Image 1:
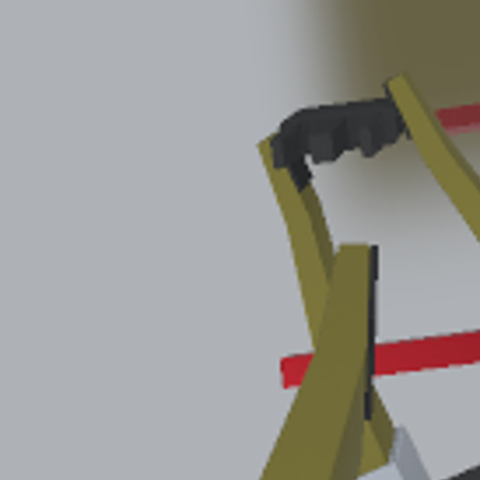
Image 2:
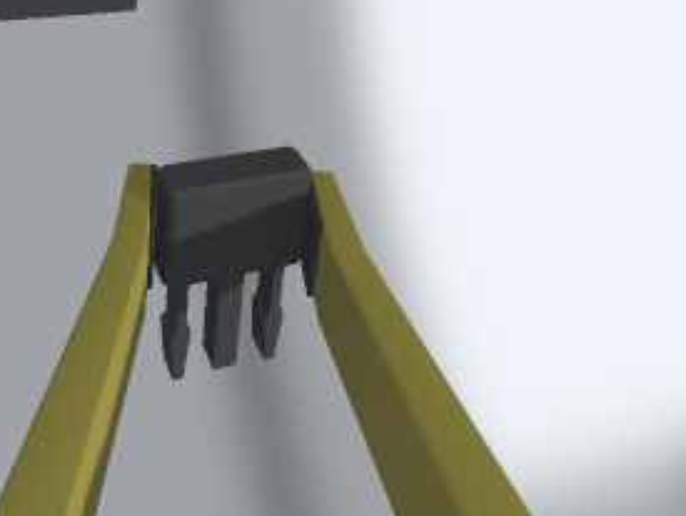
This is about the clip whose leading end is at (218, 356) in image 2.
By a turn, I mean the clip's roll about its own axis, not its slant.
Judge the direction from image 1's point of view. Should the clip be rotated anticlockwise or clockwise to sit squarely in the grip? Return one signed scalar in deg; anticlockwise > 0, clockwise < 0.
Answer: 17.7
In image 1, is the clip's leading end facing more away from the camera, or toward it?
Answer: Toward
